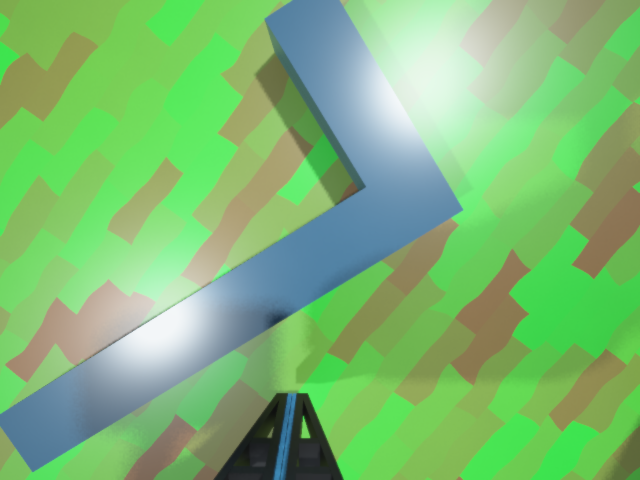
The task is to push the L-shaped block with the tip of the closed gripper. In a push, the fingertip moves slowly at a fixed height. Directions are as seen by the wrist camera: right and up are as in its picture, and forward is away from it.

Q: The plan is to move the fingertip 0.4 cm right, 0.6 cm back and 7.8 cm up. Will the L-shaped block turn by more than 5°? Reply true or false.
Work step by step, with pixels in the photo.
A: The push goes from (292, 400) to (304, 163).
In the photo, it goes mostly up.
The center of mass is at (261, 252).
The push's line passes right of the center of mass.
Pushing up, right of the center of mass, turns it counterclockwise.
Answer: true
